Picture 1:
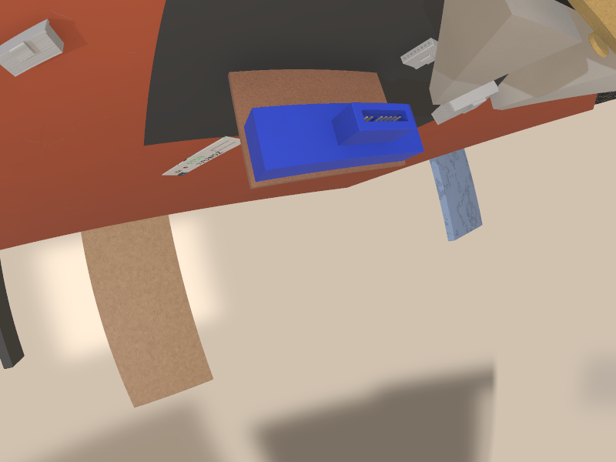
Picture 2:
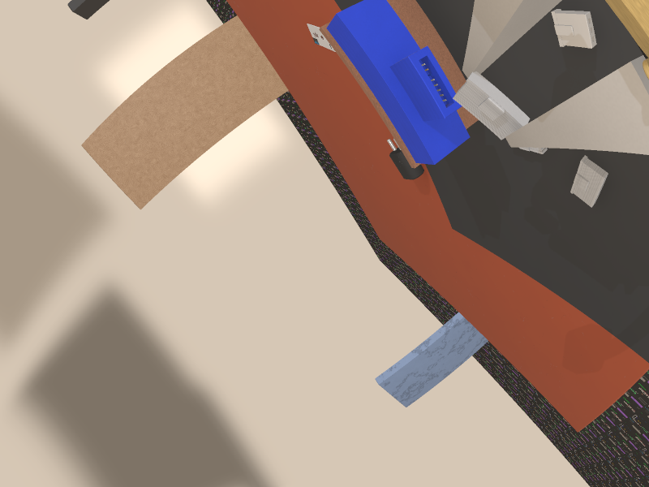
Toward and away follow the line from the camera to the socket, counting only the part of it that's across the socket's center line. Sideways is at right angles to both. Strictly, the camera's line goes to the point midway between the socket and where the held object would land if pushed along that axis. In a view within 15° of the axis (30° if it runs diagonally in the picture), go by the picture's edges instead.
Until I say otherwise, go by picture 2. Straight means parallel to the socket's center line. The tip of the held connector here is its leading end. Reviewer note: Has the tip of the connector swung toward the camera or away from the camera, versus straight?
The tip has swung 5.7° away from the camera.
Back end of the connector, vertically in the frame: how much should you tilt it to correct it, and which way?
19.9°, down
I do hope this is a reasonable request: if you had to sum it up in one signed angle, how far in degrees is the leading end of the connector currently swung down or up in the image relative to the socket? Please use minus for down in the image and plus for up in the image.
-19.9°
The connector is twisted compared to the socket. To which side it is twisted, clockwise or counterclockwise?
Counterclockwise
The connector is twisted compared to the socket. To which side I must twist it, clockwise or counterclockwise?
Clockwise
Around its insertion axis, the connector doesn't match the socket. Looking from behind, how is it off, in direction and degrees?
Counter-clockwise by 15.5°
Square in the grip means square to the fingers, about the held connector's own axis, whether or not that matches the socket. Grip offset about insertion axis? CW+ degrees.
-23.7°
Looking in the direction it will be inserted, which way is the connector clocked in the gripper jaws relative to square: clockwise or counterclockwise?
Counterclockwise
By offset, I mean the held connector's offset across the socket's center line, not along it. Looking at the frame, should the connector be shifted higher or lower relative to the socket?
Higher
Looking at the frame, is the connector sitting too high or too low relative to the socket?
Too low
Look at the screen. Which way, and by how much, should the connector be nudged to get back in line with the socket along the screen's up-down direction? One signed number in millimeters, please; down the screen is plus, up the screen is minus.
-19.1 mm
